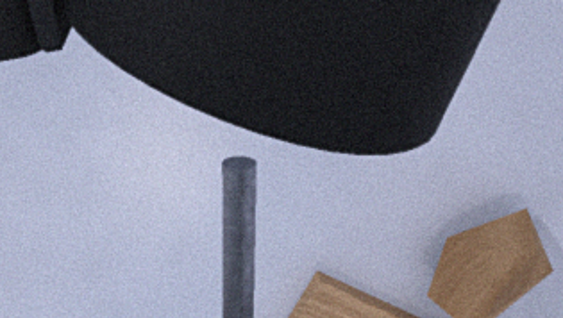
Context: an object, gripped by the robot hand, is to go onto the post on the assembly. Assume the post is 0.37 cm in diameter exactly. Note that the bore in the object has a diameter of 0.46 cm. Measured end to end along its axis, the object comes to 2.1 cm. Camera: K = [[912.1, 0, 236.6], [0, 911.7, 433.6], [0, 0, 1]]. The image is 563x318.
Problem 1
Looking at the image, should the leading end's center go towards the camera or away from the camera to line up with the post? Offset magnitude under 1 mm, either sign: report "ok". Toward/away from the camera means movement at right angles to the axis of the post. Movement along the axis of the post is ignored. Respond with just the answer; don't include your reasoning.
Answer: Towards
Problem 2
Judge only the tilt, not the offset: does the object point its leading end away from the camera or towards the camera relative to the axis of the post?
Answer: Away
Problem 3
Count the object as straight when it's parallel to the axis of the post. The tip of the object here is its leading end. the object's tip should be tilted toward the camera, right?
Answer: yes
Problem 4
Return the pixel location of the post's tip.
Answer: (239, 162)
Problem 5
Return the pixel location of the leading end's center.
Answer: (250, 57)
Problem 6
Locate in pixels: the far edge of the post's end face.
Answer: (239, 156)
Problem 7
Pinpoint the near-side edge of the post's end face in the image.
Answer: (239, 169)
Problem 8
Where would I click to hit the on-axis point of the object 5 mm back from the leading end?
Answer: (267, 8)
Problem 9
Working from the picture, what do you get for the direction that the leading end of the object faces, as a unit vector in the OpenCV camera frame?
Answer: [-0.32, 0.72, 0.61]
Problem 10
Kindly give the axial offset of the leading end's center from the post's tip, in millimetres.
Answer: 9.4 mm
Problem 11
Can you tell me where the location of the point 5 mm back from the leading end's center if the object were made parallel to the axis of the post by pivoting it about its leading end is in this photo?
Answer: (251, 5)
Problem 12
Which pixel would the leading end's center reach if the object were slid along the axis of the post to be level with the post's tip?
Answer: (249, 146)
